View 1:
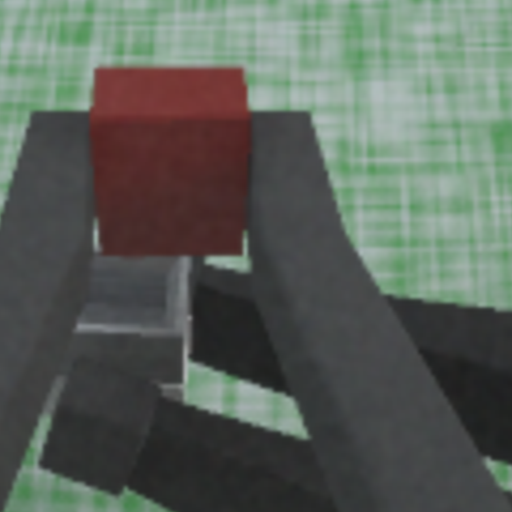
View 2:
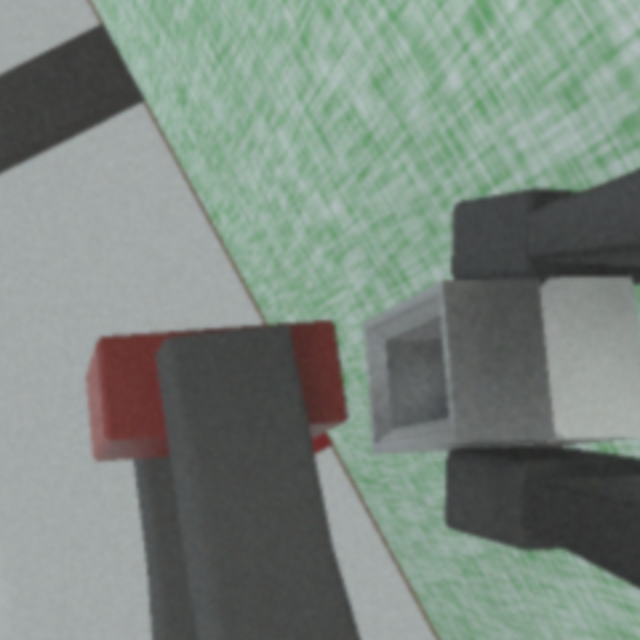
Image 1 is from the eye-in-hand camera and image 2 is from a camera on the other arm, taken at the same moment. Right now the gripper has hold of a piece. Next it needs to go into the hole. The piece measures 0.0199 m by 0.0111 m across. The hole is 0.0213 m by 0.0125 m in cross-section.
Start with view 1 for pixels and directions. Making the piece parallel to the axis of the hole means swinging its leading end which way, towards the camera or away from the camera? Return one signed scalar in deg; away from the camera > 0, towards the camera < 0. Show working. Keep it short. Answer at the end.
Leading end at (171, 231)
20 mm back along its center line: (170, 125)
If it were straight, that would be at (170, 120)
The difference has a component of 4.5 px towards the camera
At about 4.52 px/mm, that's 4.5 / 4.52 = 1.0 mm
Its rear end leans asin(1.0 / 20) = 3° that way, so its leading end points away from the camera
=> -3
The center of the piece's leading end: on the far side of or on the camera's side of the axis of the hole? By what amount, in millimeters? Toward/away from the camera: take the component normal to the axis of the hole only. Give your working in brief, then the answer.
View 1: leading end at (171, 231), hole at (98, 286)
View 2: leading end at (317, 387), hole at (404, 375)
Let g be the gap along the axis, d the offset away from view 1's camera, and s the offset to the right in view 1
s ≈ 11.3 mm
In view 1 it looks 7.2 mm out along the axis: 0.7 g + 0.71 d - 0.04 s = 7.2
In view 2 it looks 1.1 mm across the axis (down is positive): -0.97 d - 0.24 s = 1.1
Solving: g = 14.9 mm, d = -3.9 mm
=> 3.9 mm to the camera's side
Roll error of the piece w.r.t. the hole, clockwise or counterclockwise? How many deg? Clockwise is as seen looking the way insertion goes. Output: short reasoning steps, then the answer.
Across its leading end, its midline runs from (106, 231) to (237, 230)
Matched to the hole, that would run from (106, 228) to (237, 233)
So it's rolled about 4° counterclockwise
=> 4° counterclockwise
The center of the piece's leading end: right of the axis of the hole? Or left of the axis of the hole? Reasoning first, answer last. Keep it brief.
Leading end at (171, 231), hole at (98, 286)
Gap along the axis ≈ 14.9 mm
Pushed straight in, it lands at (172, 301)
Its miss has a component of 73.3 px right
Scale that way ≈ 6.5 px/mm
Offset = 73.3 / 6.5 = 11.3 mm
=> right
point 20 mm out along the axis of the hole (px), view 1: (91, 190)
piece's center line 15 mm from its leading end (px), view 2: (188, 396)
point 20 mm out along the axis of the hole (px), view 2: (249, 379)
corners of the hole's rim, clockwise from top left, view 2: (372, 340), (433, 312), (442, 417), (378, 430)
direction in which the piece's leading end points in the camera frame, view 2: [0.99, -0.07, 0.07]
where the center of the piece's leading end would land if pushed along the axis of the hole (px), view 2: (443, 383)
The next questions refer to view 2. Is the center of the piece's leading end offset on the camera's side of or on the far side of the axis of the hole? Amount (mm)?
11.9 mm to the camera's side
